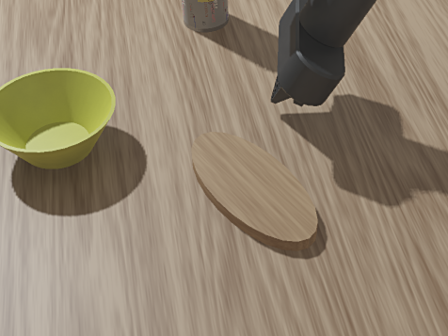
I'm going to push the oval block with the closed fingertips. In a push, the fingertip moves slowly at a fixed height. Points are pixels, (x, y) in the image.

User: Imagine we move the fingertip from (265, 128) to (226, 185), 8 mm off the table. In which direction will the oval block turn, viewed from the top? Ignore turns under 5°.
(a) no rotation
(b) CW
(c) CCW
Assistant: c
